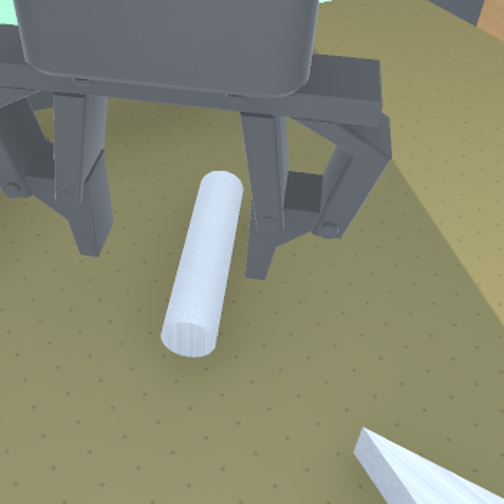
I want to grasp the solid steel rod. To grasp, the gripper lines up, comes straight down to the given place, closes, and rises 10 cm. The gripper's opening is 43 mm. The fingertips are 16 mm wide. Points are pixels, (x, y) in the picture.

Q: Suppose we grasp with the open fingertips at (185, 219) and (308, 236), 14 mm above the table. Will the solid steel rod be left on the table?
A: Yes.
